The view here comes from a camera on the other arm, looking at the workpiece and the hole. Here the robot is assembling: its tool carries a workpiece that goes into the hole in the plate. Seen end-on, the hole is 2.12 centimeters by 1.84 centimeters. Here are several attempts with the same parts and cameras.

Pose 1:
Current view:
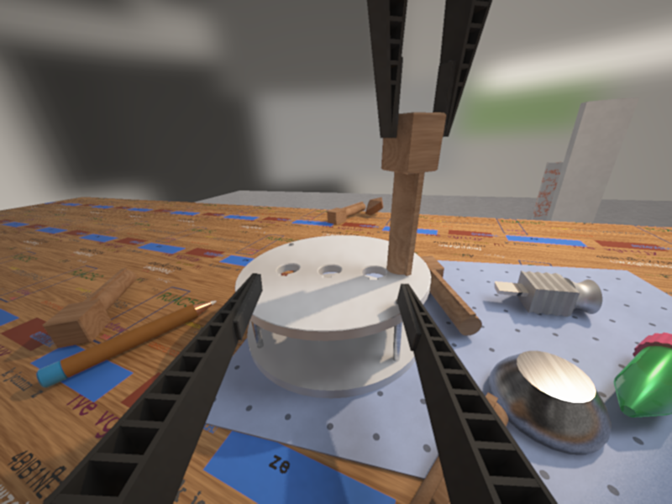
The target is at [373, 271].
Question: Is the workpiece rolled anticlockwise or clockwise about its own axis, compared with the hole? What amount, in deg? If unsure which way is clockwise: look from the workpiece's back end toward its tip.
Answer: 38.4° anticlockwise

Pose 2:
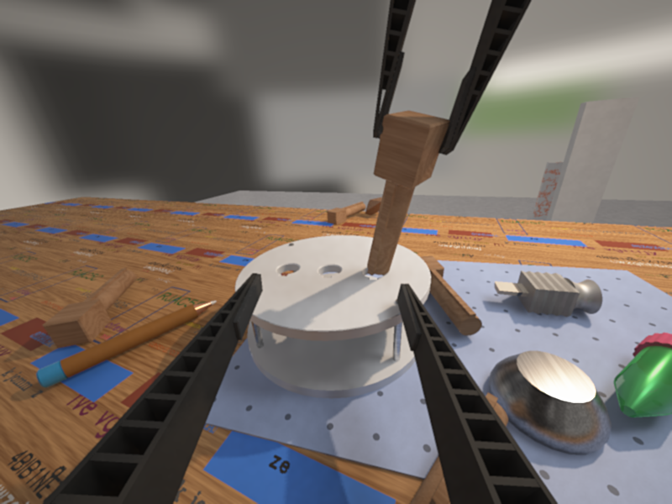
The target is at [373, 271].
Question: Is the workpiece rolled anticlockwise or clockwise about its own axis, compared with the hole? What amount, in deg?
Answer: 30.7° clockwise

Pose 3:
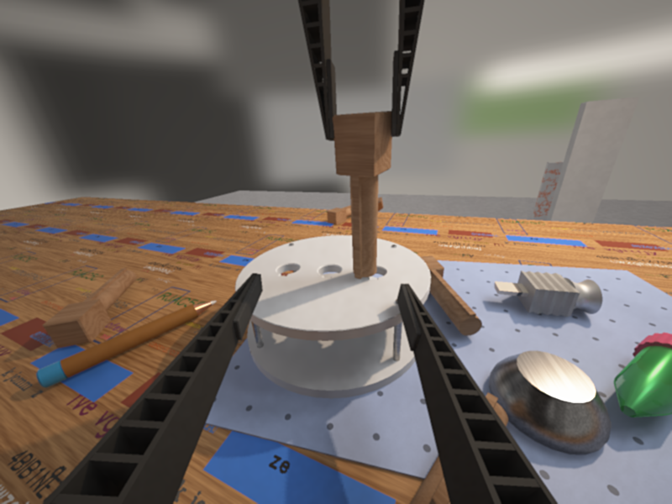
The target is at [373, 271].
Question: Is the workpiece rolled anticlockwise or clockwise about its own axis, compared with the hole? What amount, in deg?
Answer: 22.6° clockwise
